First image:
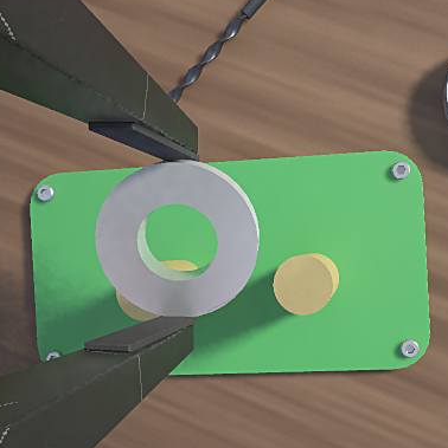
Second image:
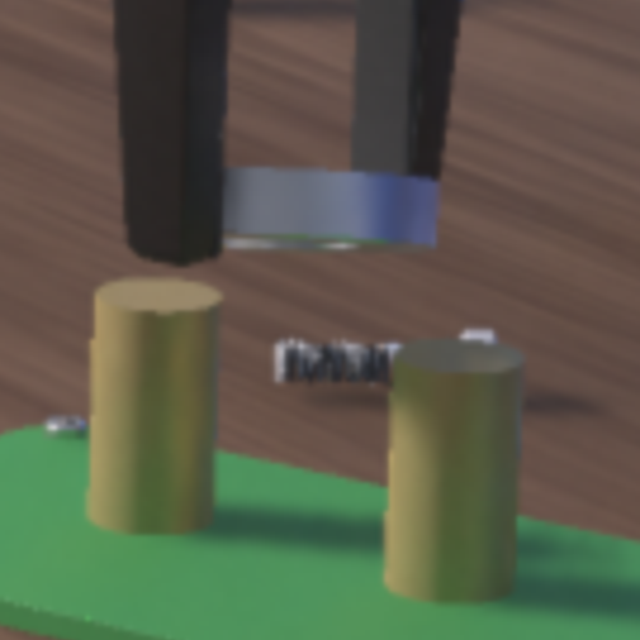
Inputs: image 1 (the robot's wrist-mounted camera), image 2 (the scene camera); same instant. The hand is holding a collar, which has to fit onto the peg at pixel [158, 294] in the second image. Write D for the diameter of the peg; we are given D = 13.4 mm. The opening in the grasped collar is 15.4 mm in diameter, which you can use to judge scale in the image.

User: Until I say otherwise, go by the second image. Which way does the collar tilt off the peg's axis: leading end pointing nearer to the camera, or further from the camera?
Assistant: Nearer
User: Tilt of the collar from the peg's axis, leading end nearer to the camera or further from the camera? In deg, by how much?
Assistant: Nearer, 17°
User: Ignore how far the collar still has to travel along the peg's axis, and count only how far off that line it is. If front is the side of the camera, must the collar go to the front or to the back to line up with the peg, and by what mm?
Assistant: To the back, 22 mm.
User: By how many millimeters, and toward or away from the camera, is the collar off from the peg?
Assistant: 22 mm toward the camera.
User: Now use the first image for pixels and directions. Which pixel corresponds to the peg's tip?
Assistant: (302, 285)
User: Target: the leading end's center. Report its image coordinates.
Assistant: (183, 235)
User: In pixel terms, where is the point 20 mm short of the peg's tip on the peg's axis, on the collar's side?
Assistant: (289, 293)
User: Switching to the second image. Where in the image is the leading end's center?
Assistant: (283, 244)
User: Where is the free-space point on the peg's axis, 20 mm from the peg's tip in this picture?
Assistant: (164, 107)
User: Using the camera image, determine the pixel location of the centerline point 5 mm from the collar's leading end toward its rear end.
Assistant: (285, 194)
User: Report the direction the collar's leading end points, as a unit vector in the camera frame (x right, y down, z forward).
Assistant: [-0.04, 0.99, -0.15]
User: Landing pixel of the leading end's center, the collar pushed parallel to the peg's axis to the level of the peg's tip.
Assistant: (279, 356)
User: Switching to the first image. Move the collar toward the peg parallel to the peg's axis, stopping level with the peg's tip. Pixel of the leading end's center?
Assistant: (201, 235)
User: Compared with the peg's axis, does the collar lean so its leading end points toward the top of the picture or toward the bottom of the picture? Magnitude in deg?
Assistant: Up, 14°
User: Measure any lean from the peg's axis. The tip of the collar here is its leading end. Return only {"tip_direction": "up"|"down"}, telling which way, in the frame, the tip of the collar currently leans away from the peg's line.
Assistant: {"tip_direction": "up"}
